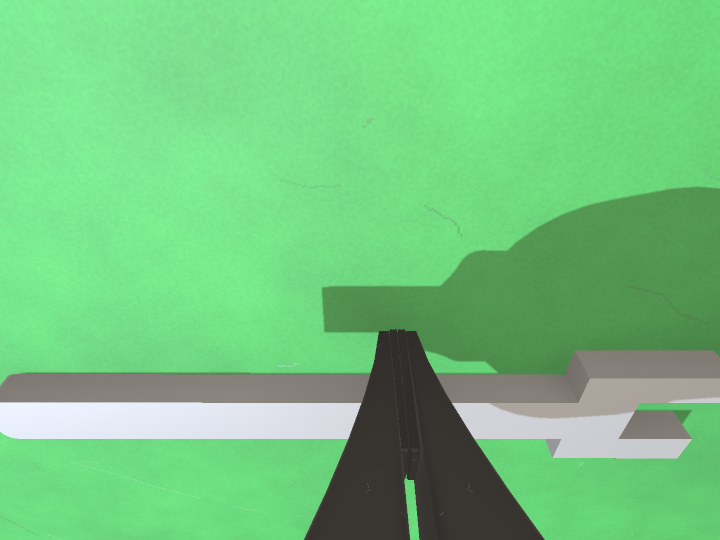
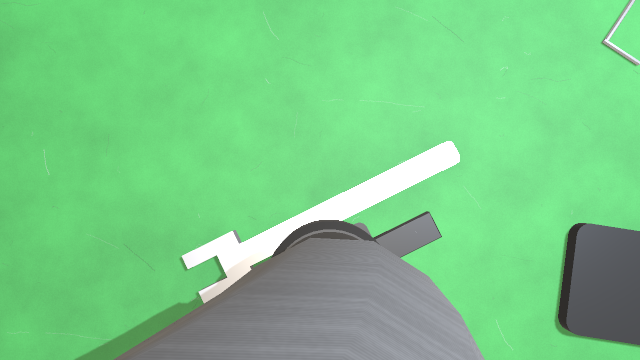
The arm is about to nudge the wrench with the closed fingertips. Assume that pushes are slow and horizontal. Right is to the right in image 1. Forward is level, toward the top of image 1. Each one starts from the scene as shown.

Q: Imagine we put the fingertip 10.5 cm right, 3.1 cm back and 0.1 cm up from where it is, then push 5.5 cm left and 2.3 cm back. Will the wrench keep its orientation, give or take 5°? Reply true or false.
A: false

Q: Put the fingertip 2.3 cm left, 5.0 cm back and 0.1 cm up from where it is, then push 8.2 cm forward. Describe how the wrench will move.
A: It slides, and turns clockwise by about 40° (seen from above).

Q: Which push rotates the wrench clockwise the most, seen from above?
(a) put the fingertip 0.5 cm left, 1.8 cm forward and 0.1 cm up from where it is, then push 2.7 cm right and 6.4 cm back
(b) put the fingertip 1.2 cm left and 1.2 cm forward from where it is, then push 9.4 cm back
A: (a)

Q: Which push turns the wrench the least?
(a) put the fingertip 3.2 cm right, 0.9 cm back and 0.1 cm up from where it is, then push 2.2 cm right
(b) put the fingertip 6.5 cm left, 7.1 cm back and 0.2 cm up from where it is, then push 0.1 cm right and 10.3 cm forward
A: (a)

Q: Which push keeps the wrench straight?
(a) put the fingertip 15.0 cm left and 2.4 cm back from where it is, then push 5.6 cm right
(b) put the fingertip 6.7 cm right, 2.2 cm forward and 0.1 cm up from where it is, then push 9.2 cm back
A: (a)
